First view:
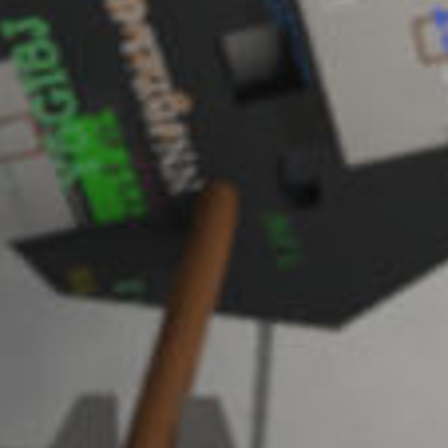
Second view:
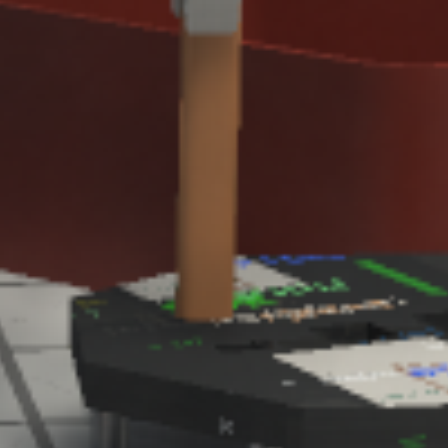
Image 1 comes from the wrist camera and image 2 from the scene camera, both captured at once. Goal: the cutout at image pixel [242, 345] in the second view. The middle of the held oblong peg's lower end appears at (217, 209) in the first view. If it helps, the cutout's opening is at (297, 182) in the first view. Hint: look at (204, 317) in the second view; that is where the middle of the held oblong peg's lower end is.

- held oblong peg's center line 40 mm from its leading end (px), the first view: (156, 425)
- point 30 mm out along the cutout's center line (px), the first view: (293, 337)
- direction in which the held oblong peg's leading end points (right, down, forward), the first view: [0.13, -0.35, 0.93]
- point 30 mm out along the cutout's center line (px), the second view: (244, 117)
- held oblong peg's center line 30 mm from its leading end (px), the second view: (210, 88)
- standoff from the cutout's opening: 1.6 mm
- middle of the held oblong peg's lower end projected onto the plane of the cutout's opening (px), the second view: (204, 329)
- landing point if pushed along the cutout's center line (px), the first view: (218, 202)
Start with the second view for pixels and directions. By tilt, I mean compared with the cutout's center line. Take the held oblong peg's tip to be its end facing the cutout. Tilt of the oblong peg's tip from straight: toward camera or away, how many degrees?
Toward, 5°
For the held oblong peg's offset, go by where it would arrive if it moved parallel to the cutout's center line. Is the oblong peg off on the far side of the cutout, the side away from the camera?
Yes
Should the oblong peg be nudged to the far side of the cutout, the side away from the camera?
No
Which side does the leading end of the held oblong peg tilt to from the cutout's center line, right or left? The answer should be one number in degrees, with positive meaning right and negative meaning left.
-1
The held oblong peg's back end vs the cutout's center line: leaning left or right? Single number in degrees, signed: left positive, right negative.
-1
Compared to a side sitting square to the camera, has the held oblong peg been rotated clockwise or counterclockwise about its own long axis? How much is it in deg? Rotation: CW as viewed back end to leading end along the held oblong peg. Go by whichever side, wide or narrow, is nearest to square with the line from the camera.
Can't tell exactly from this view: somewhere between 21 degrees clockwise and 15 degrees counterclockwise. I'd look again from closer, or from another side.
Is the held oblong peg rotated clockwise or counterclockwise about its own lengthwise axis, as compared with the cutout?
clockwise
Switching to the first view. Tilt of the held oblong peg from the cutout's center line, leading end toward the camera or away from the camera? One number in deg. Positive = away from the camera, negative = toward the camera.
2
